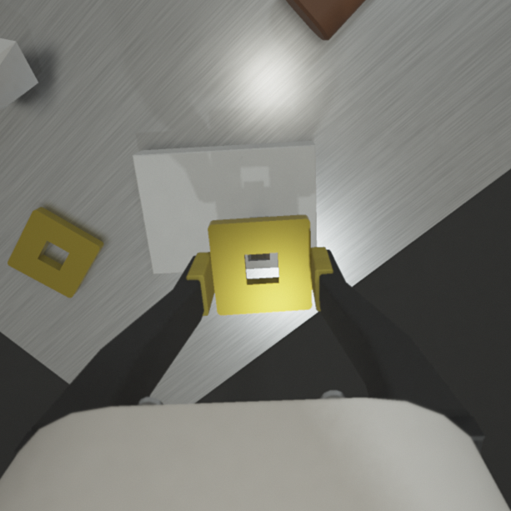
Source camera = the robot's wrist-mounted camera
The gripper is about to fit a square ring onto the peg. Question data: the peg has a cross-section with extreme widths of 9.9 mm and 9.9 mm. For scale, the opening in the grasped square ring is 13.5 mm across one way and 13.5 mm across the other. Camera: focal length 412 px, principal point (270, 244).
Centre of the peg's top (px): (258, 251)
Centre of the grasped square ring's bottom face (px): (261, 262)
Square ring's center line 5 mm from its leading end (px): (262, 267)
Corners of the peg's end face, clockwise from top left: (250, 245), (265, 244), (266, 258), (251, 259)
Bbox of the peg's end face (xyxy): [250, 244, 266, 259]
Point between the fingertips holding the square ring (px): (262, 268)
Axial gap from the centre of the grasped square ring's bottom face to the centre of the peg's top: 10.1 mm
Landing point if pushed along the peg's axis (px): (262, 253)
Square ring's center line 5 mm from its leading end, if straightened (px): (261, 267)
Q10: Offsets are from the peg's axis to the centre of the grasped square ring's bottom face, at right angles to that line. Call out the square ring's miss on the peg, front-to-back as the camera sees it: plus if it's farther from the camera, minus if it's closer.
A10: +0.8 mm
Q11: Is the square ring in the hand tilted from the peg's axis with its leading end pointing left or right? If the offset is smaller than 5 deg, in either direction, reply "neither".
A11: neither
